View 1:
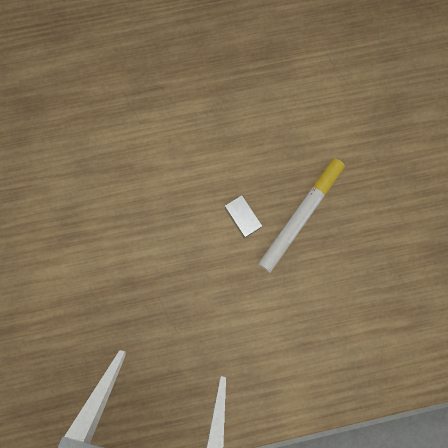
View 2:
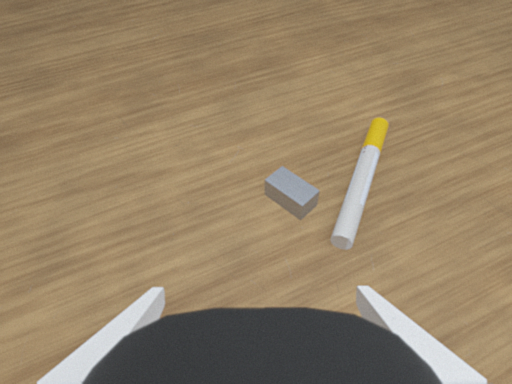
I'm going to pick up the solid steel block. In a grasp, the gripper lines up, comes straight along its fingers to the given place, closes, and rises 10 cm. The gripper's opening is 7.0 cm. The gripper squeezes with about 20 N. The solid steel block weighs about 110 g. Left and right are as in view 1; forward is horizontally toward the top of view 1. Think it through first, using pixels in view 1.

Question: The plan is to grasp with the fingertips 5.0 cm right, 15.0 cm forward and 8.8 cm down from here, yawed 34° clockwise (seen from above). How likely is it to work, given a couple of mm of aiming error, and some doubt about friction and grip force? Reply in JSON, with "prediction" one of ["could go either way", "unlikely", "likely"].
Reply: Open fingertips: (214, 168) and (260, 217)
Their height above the table: 2.6 cm
Way in: clear.
Between the pads: nothing. They close 0.6 cm to the side of it.
Answer: {"prediction": "unlikely"}
